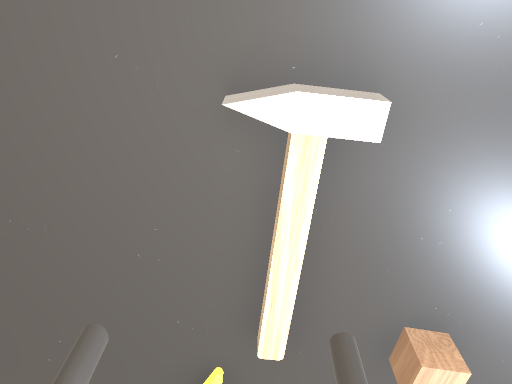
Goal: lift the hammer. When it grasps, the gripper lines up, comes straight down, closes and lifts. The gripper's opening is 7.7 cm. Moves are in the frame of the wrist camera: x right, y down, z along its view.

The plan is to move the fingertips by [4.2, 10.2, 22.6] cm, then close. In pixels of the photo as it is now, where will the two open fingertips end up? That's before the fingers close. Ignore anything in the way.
[246, 351] and [326, 353]

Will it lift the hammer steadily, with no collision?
No

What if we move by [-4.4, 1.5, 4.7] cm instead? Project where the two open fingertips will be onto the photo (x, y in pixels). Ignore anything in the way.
[55, 327] and [217, 332]

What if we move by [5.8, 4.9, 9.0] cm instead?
[267, 358] and [397, 362]

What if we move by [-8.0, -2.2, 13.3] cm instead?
[69, 230] and [178, 234]
